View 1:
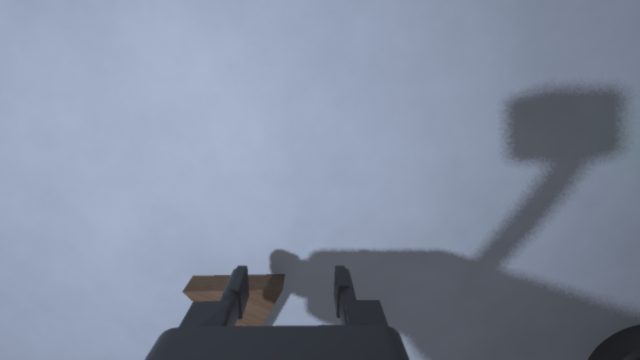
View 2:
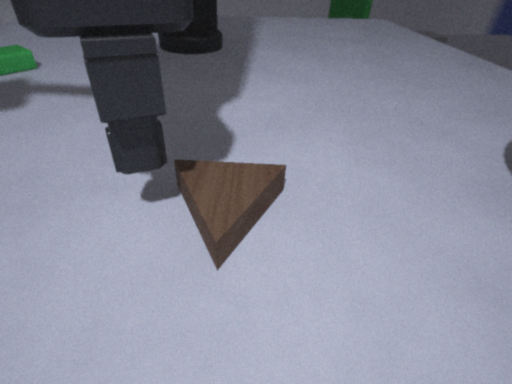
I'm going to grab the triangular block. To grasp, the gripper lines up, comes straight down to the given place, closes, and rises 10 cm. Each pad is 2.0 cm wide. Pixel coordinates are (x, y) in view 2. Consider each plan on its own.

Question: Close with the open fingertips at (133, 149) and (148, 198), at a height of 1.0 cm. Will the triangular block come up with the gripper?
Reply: No.

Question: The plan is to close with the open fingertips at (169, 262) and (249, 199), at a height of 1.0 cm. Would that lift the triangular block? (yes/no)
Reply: no

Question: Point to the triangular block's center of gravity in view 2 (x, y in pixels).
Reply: (226, 197)
